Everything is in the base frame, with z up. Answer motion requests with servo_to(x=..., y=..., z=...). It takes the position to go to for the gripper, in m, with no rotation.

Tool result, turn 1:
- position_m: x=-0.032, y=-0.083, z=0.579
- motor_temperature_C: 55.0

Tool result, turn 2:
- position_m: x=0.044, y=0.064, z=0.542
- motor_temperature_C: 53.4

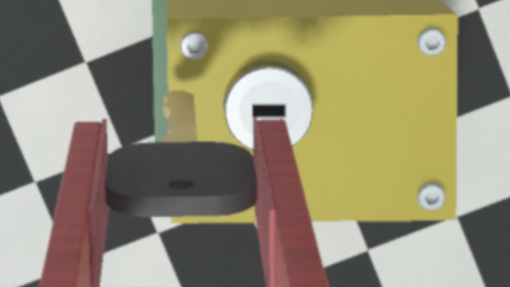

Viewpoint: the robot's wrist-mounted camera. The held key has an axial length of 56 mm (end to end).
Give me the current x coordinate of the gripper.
0.044

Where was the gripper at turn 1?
x=-0.032, y=-0.083, z=0.579

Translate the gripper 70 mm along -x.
servo_to(x=-0.026, y=0.064, z=0.542)
